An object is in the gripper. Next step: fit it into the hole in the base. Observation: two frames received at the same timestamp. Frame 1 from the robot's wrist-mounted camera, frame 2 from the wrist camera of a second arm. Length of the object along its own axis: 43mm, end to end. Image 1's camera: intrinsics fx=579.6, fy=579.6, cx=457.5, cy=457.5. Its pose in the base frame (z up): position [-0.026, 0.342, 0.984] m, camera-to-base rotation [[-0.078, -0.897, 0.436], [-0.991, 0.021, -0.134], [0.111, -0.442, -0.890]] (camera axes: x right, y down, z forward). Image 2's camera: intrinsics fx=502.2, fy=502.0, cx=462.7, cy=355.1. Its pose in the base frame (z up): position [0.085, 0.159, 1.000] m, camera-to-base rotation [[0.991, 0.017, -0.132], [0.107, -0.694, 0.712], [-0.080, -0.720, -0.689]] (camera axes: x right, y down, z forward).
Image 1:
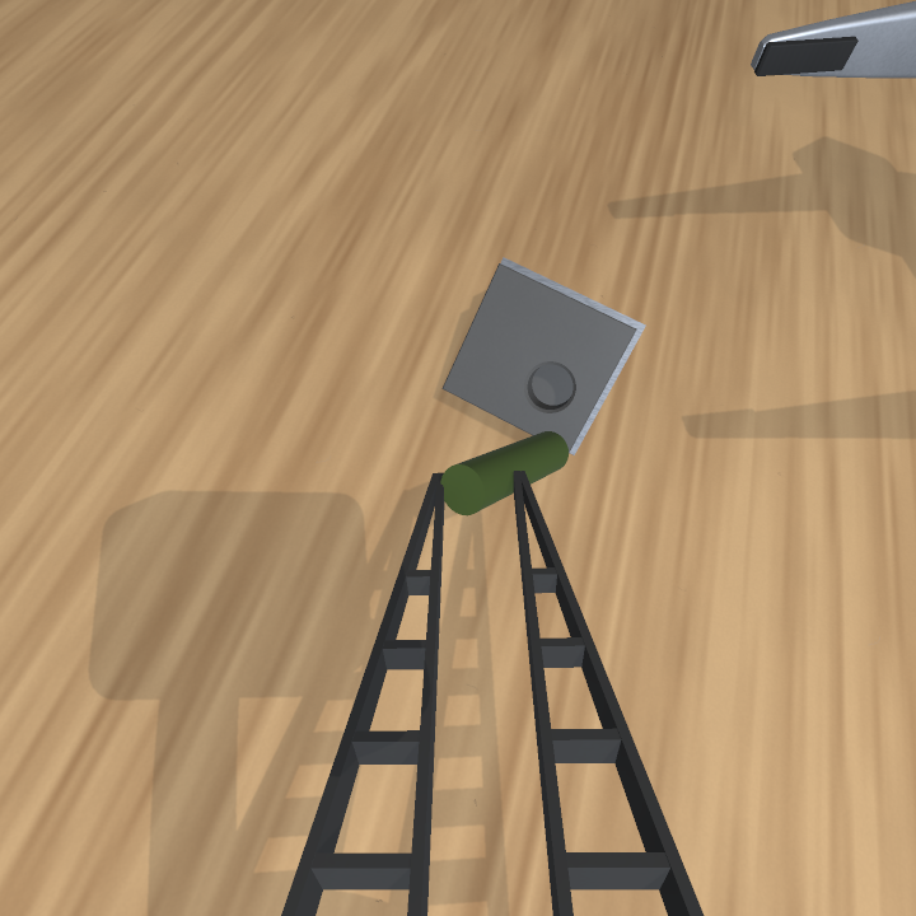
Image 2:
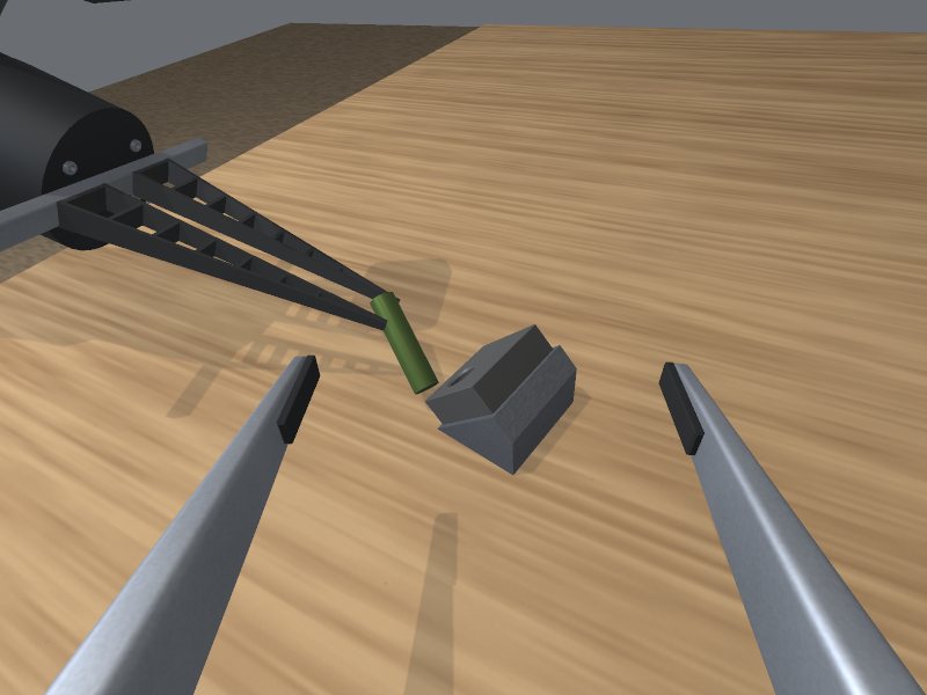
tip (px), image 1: [549, 451]
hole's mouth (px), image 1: [549, 387]
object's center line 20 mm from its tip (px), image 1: [514, 466]
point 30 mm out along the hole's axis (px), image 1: [537, 400]
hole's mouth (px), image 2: [461, 375]
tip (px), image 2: [426, 388]
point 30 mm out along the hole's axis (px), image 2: [415, 315]
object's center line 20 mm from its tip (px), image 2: [405, 346]
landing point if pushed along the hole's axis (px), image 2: [431, 393]
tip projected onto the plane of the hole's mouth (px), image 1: [550, 449]
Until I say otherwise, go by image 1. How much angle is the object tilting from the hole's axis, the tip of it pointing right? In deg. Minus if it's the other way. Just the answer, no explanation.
20
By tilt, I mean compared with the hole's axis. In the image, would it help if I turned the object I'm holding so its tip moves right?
No
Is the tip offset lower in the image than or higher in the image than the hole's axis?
lower
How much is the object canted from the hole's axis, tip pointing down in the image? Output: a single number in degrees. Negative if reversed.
-1
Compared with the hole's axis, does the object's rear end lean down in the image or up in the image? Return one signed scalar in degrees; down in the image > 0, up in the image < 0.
1
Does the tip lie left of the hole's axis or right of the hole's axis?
right
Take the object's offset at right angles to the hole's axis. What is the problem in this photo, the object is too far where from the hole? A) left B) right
B
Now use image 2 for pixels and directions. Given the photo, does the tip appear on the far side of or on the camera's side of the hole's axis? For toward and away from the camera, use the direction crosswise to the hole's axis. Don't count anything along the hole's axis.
far side
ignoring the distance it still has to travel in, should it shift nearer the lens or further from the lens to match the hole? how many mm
nearer the lens, 9.3 mm
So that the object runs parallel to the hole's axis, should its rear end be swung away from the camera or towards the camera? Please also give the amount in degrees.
17° towards
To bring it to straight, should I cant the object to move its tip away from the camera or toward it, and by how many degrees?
Tip away from the camera, 17°
